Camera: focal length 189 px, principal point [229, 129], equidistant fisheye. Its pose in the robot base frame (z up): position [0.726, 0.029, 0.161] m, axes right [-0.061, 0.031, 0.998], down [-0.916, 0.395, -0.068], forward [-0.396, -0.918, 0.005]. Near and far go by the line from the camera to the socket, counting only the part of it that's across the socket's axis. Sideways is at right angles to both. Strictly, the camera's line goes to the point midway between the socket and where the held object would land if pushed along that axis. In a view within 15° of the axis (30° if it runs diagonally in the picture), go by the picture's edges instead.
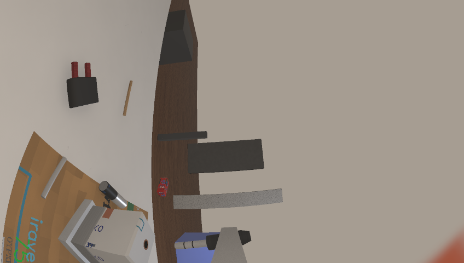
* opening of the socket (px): [145, 244]
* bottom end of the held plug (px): [175, 245]
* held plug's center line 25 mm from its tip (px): [202, 243]
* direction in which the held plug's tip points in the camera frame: [-0.98, 0.22, 0.02]
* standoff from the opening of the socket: 28.2 mm
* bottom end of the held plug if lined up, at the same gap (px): [175, 247]
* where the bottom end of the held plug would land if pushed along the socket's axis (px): [146, 243]
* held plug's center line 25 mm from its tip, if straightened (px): [203, 246]
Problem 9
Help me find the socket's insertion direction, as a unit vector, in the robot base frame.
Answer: [0.00, 0.00, -1.00]
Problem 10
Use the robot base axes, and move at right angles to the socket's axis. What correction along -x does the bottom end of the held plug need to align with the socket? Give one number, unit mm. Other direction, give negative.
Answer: +0.5
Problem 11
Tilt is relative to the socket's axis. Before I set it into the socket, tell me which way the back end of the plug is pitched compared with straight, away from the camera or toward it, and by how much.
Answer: Toward the camera by 6°
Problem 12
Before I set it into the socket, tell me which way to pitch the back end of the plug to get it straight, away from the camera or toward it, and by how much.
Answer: Away from the camera by 6°
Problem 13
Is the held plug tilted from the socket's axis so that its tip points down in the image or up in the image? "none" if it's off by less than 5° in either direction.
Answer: down
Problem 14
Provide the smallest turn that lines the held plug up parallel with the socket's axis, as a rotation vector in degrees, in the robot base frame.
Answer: [-2, -8, 0]
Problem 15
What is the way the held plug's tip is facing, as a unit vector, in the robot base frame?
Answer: [-0.15, 0.04, -0.99]
